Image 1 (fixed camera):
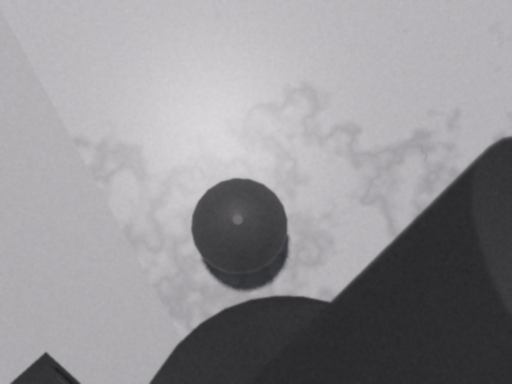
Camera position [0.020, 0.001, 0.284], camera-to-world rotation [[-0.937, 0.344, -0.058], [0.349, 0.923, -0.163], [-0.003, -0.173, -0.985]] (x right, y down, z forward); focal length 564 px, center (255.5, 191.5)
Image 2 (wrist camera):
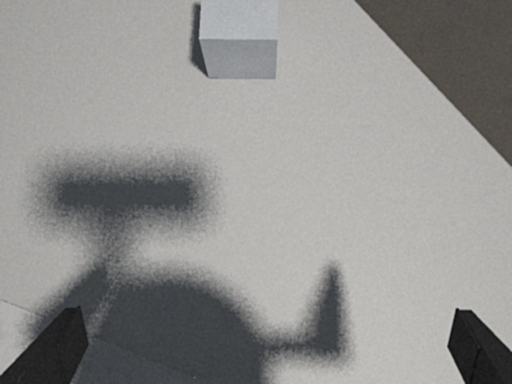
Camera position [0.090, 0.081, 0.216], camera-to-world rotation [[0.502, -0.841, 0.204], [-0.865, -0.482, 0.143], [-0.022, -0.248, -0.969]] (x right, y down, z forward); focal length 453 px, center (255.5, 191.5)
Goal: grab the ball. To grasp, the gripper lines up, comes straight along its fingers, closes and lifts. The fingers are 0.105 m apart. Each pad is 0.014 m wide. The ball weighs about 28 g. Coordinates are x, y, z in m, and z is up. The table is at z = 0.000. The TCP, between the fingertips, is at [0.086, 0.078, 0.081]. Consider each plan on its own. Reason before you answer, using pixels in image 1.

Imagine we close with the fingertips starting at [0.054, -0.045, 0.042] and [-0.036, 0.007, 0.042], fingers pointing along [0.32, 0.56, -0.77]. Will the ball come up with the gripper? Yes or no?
Open fingertips: [144, 217] and [385, 258]
Their height above the table: 0.042 m
Way in: clear.
The fingers overlap it by 0.009 m from their tips.
They meet a corner or a slope.
That's too steep for friction to hold.
Answer: No

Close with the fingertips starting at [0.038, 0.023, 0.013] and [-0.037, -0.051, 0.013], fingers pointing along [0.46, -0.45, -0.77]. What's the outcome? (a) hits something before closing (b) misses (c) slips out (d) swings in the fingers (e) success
Open fingertips: [237, 349] and [326, 149]
Their height above the table: 0.013 m
Way in: clear.
The fingers overlap it by 0.008 m from their tips.
They meet a corner or a slope.
That's too steep for friction to hold.
Answer: c

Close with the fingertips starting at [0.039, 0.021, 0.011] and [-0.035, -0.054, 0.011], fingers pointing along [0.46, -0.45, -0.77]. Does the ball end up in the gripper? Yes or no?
Open fingertips: [232, 345] and [321, 147]
Their height above the table: 0.011 m
Way in: clear.
The fingers overlap it by 0.012 m from their tips.
They only catch its edge, so the first finger pushes it aside.
Answer: No
